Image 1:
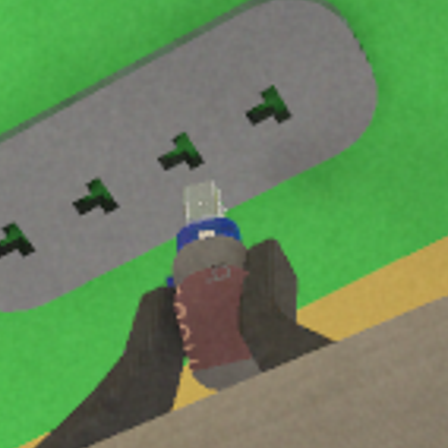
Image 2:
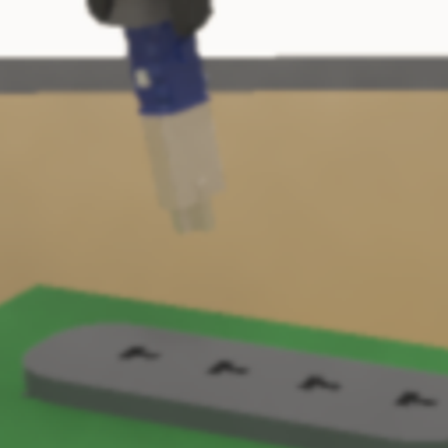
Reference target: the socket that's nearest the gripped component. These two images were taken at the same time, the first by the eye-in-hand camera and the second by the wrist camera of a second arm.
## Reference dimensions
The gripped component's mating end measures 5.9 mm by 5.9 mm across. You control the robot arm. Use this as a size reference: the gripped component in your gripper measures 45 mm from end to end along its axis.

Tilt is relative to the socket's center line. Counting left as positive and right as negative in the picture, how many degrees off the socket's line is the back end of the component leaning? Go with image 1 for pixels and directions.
-3°
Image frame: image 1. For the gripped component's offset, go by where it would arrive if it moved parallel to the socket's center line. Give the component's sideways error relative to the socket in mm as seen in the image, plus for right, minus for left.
+5 mm
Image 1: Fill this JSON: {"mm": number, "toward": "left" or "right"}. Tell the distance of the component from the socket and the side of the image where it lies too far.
{"mm": 5, "toward": "right"}
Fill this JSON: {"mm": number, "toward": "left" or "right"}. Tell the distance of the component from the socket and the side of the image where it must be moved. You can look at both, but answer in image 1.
{"mm": 5, "toward": "left"}
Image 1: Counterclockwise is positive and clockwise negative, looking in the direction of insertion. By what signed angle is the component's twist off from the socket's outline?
-19°
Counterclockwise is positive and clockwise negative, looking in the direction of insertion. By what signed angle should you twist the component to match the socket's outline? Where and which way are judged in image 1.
+19°
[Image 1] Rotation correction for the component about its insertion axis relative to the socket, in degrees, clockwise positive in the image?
-19
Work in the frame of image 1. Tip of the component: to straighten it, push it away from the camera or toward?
Toward
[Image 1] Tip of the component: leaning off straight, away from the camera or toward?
Away
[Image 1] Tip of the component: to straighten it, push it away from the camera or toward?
Toward
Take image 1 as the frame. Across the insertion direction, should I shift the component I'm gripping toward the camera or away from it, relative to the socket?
I should shift it away from the camera.
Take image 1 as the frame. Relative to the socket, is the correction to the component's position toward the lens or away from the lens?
Away from the lens
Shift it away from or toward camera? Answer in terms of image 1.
Away
